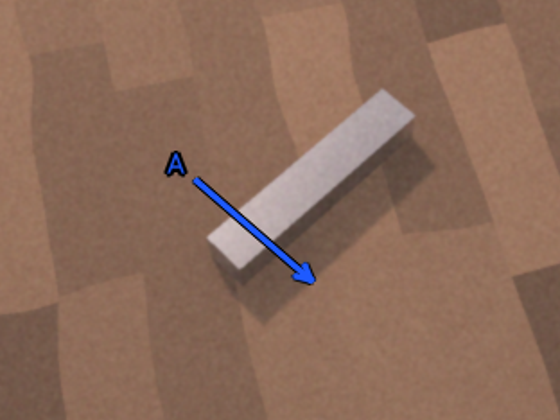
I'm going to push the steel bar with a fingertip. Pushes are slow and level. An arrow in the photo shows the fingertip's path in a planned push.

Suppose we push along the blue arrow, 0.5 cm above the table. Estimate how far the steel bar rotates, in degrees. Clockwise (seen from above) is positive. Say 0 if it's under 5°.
-40
